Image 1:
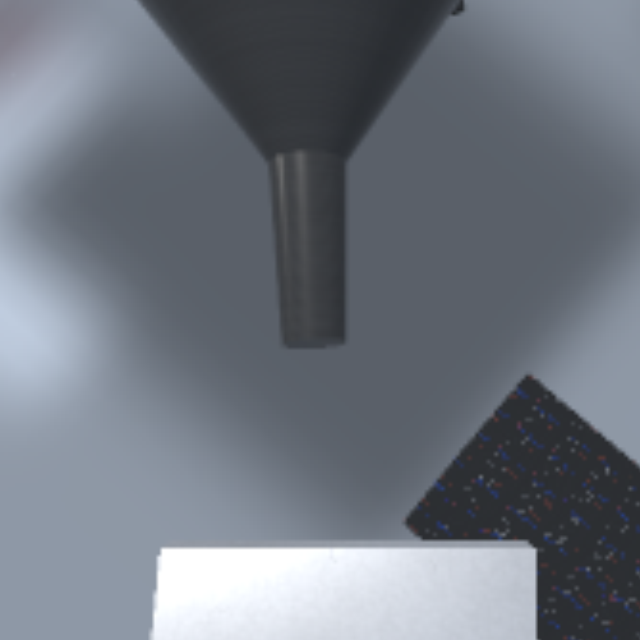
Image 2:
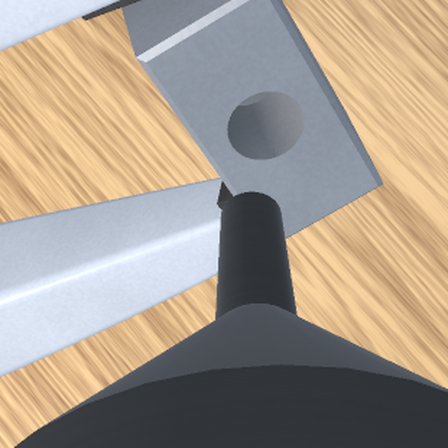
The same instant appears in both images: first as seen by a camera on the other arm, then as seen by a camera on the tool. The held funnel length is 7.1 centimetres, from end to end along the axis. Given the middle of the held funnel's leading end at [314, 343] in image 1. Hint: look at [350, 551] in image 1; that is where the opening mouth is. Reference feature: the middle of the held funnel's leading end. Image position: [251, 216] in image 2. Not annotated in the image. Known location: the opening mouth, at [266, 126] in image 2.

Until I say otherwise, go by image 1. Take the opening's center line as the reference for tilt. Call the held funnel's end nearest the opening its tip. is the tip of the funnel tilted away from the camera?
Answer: yes
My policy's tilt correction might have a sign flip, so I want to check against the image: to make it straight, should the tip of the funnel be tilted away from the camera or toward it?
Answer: The tip should be tilted toward the camera.
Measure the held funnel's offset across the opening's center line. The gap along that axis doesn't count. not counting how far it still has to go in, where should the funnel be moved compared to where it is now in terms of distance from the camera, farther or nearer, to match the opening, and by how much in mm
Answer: farther, 5 mm
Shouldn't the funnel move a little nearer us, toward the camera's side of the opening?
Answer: No
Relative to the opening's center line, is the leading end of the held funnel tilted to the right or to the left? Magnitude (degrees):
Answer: 4.9° right
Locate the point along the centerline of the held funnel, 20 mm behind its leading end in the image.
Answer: [308, 190]
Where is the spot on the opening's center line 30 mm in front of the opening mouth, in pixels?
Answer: [359, 320]
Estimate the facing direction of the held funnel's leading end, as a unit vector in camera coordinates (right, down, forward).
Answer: [0.06, 0.98, -0.19]
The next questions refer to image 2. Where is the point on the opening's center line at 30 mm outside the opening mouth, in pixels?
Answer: [315, 243]
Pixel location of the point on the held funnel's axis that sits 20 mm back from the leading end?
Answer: [256, 315]
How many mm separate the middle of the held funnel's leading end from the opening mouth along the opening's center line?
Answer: 25 mm
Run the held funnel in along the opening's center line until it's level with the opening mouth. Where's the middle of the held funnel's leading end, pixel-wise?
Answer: [216, 121]
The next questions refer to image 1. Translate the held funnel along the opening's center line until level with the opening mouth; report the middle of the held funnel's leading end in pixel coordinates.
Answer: [302, 544]
